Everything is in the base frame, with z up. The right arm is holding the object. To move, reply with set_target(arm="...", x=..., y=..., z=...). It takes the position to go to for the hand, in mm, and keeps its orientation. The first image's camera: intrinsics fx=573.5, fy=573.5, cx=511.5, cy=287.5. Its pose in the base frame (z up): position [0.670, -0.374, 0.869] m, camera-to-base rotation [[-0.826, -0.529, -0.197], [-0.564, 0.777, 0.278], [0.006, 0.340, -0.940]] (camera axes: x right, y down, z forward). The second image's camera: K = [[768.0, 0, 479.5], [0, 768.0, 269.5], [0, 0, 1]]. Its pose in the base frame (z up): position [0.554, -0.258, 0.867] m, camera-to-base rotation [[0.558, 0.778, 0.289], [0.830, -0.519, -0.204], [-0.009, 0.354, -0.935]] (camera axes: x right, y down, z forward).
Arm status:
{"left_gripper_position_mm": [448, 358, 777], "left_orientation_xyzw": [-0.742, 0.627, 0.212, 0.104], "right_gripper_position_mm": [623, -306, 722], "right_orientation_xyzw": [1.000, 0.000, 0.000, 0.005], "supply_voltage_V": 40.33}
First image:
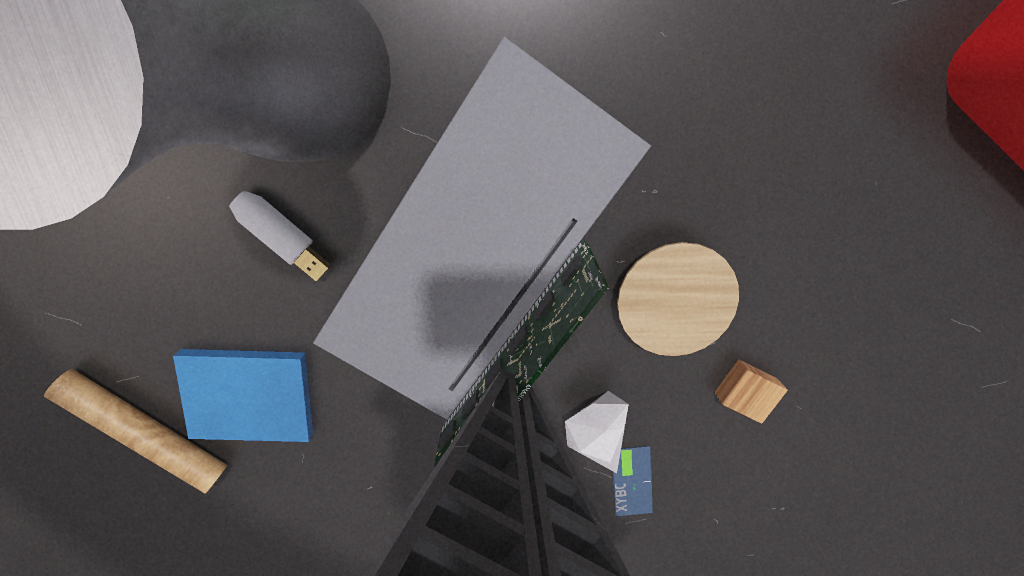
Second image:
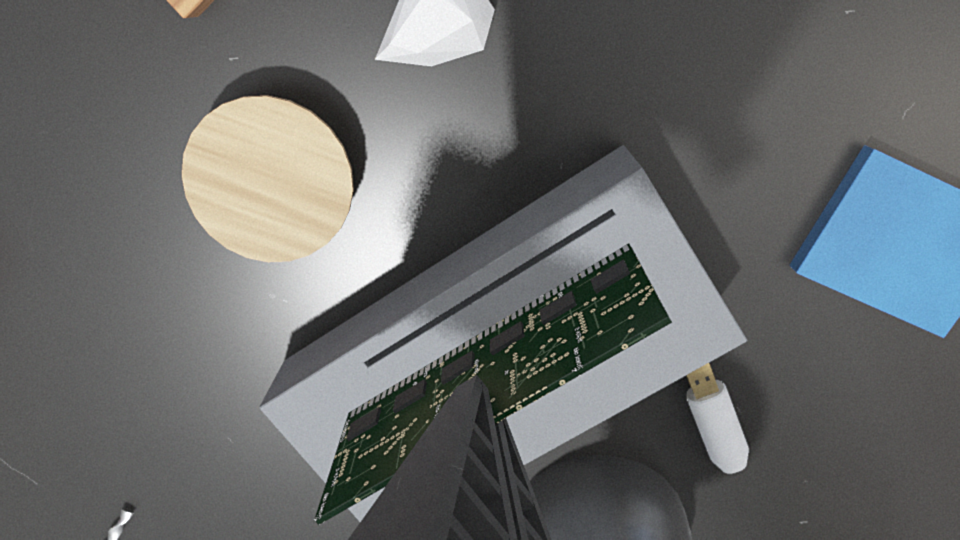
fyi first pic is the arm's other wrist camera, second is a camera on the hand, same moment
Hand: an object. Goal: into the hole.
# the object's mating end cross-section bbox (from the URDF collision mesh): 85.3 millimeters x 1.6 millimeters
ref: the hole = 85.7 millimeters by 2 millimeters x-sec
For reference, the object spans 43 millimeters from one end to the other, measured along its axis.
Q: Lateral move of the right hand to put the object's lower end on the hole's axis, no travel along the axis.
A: set_target(arm="right", x=623, y=-306, z=722)

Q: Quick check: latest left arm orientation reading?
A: [-0.742, 0.627, 0.212, 0.104]
